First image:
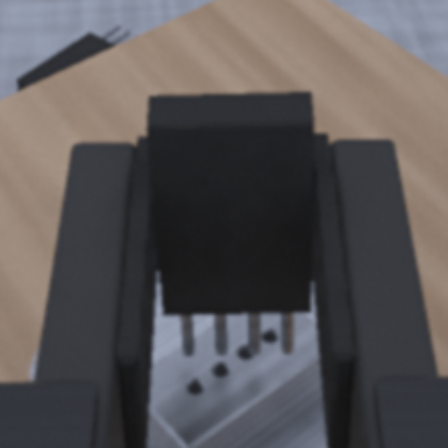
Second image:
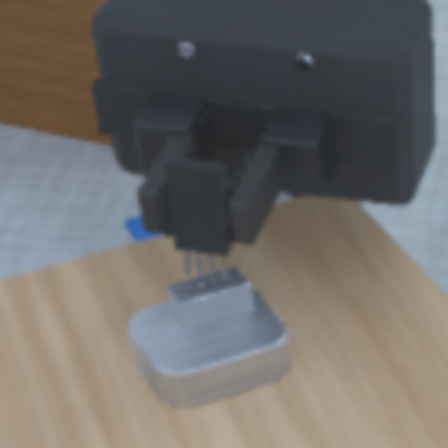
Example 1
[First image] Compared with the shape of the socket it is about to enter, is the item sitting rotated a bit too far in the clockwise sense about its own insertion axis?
Yes
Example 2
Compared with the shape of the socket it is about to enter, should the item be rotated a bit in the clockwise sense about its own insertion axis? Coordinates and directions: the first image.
No
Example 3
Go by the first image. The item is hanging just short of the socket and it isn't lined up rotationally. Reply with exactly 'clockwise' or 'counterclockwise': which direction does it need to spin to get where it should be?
counterclockwise
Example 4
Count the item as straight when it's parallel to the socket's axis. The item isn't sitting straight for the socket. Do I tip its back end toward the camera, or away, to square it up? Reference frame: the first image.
Away
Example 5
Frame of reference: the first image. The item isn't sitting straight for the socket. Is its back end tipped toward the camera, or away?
Toward
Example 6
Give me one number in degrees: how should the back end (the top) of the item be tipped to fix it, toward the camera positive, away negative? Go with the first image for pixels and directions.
-2°
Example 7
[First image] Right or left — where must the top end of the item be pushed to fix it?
It must be pushed to the right.
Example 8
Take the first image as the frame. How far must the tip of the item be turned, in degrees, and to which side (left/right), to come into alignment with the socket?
2 degrees, left
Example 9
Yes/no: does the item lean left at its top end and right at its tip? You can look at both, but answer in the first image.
yes
